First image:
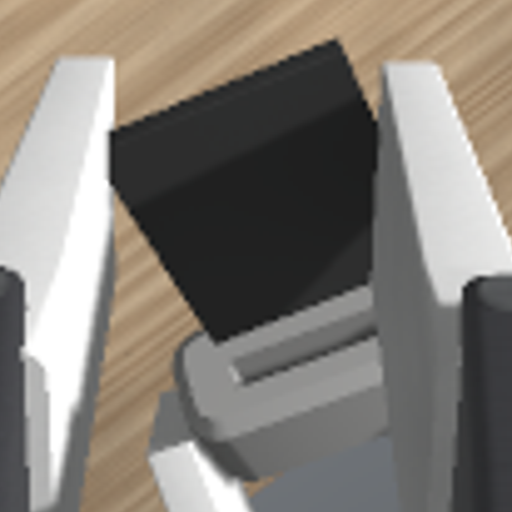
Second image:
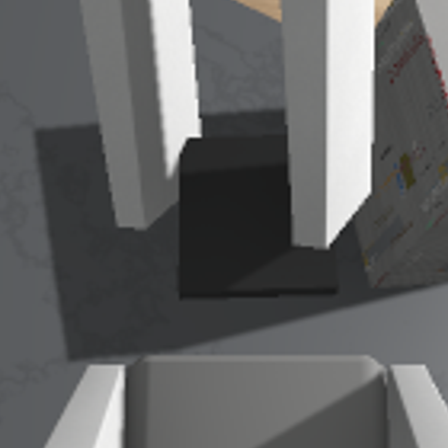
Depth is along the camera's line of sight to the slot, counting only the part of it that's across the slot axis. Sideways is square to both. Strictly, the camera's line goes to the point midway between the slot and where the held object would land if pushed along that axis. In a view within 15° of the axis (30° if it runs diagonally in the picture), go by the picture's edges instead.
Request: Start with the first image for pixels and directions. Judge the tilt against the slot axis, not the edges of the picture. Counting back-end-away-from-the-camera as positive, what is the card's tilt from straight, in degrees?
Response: 11 degrees
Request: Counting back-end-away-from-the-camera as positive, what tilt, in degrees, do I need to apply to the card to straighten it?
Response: -11 degrees
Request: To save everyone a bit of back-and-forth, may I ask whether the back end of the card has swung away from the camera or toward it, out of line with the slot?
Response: Away
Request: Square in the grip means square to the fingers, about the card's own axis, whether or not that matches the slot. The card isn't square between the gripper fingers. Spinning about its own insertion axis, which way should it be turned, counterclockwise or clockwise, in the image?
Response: clockwise
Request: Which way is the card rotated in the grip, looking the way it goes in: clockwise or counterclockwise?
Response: counterclockwise
